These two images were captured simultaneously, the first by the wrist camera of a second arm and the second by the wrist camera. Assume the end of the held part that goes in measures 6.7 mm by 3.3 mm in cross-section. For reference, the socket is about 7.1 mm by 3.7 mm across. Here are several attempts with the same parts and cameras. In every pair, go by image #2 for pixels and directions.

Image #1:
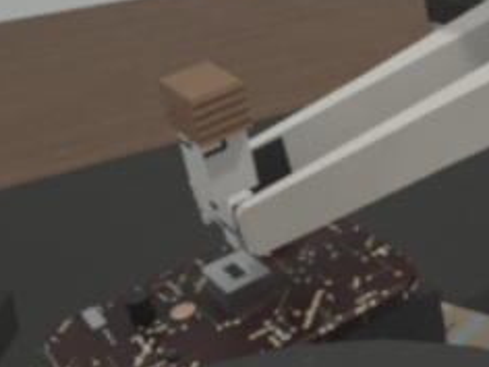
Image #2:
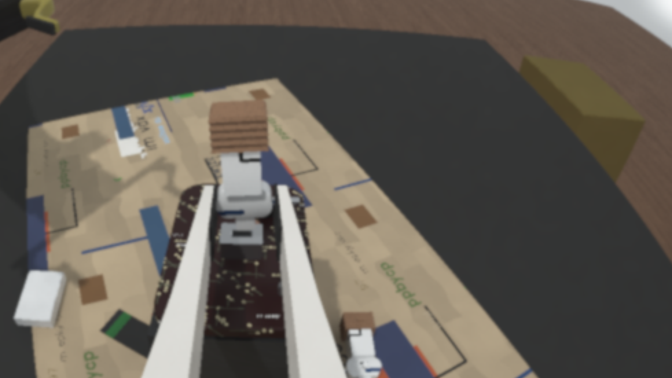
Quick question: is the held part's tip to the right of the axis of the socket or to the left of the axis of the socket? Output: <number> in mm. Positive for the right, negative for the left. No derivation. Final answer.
1.6
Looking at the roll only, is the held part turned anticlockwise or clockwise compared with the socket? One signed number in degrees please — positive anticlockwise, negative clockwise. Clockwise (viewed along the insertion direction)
1
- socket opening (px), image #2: (241, 233)
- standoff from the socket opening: 5.3 mm

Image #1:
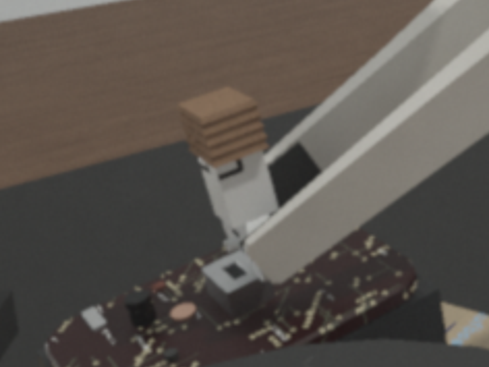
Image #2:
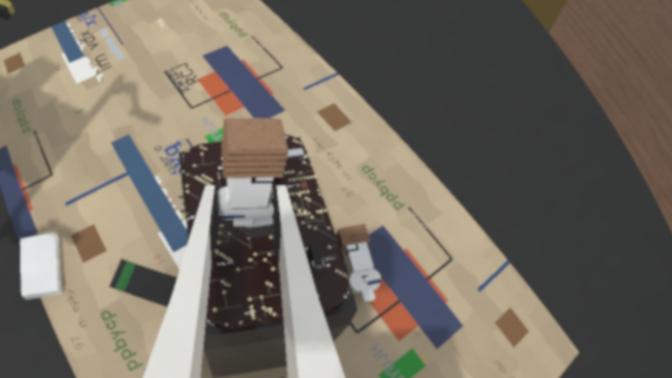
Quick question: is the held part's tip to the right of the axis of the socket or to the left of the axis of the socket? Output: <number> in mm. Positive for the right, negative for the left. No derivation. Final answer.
-7.8
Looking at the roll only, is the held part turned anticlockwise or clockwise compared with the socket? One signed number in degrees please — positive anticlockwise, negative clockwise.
-4
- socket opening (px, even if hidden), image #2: (263, 211)
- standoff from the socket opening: 0.4 mm

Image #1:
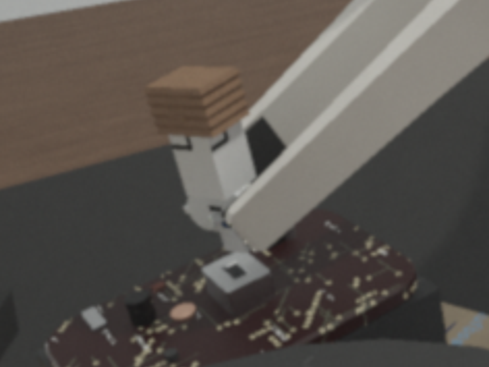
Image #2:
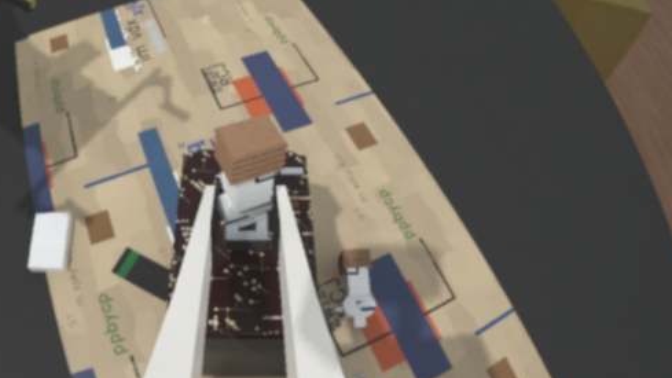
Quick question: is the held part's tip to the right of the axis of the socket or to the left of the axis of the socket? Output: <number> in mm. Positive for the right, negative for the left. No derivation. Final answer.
-1.2
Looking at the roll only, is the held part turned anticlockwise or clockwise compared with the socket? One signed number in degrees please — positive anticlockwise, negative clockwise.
24
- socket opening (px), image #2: (246, 226)
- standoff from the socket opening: 5.7 mm

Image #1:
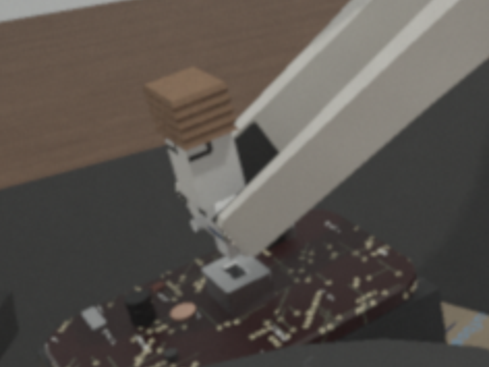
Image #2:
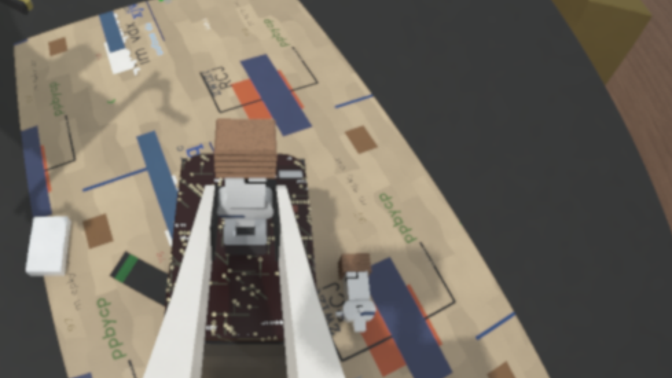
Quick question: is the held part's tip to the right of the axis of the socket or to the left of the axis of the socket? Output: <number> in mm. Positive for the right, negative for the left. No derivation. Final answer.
0.0
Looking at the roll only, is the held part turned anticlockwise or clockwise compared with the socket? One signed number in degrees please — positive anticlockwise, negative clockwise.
0
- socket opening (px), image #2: (245, 230)
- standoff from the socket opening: 5.2 mm

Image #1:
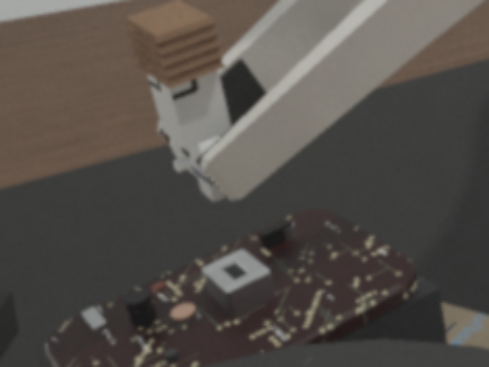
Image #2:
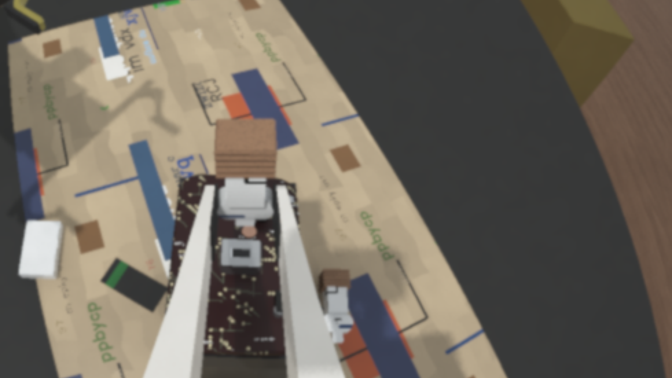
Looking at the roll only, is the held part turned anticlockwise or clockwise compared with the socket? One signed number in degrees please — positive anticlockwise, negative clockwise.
0
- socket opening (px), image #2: (241, 252)
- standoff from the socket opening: 21.8 mm

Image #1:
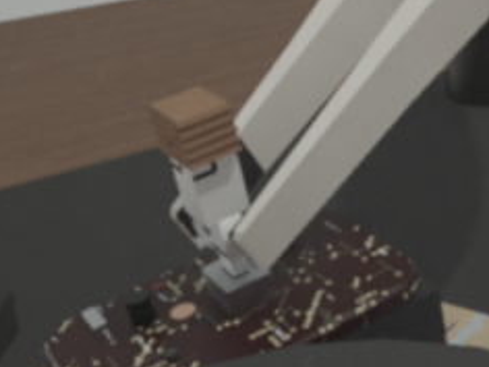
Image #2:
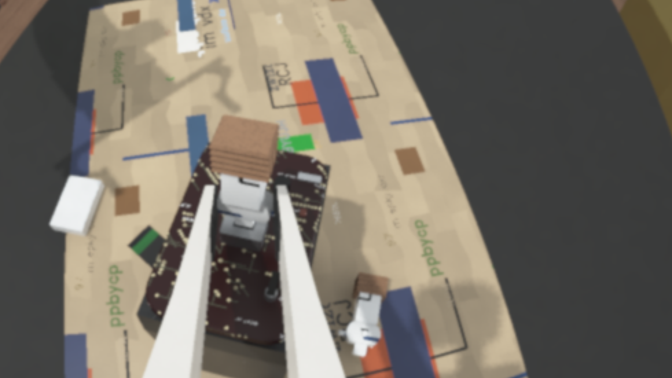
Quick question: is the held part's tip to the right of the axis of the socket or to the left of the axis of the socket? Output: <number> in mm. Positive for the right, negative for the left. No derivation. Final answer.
0.2
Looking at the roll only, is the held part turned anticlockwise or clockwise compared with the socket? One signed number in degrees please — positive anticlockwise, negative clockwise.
0
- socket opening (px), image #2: (244, 223)
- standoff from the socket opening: 0.2 mm
